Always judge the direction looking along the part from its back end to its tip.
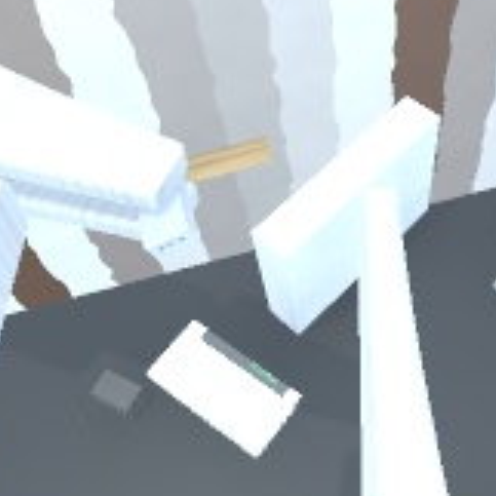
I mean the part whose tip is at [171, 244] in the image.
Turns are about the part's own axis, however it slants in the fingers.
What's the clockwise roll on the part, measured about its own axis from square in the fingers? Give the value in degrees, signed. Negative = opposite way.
+18
